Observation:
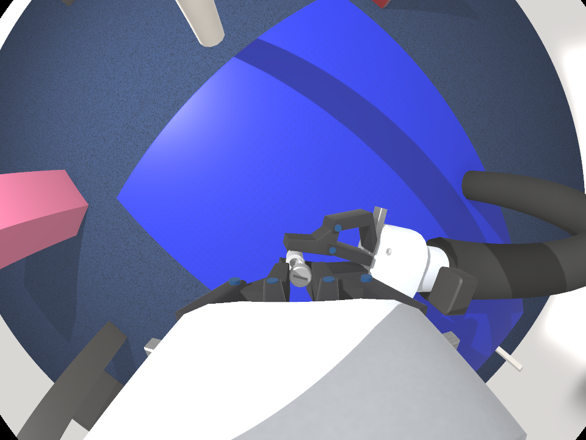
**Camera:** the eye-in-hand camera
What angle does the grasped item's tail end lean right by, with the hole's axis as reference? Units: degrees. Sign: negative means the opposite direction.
-1
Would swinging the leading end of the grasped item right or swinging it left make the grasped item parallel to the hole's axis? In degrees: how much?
Left, 1 degree
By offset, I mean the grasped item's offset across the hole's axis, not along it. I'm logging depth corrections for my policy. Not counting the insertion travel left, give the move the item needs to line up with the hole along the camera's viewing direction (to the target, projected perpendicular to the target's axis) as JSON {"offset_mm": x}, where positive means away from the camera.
{"offset_mm": 1.1}
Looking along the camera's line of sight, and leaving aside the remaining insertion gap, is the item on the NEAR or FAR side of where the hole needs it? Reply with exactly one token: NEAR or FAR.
NEAR
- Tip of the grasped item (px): (300, 261)
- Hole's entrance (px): (294, 263)
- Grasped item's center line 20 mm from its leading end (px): (300, 274)
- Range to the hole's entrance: 13.6 cm
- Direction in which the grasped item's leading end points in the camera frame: [0.01, -0.14, 0.99]
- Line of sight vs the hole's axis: 20 degrees
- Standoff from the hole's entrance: 1.7 mm
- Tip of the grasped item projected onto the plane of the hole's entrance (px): (300, 261)
